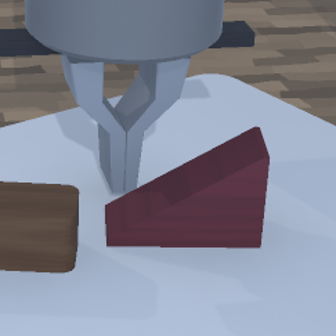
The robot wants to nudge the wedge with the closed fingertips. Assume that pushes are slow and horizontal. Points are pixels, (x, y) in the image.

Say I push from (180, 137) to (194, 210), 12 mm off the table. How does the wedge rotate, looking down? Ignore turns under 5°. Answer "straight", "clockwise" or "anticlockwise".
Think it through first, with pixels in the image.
In the image, it goes mostly down.
The center of mass is at (204, 199).
The push's line passes left of the center of mass.
Pushing down, left of the center of mass, turns it counterclockwise.
Answer: anticlockwise
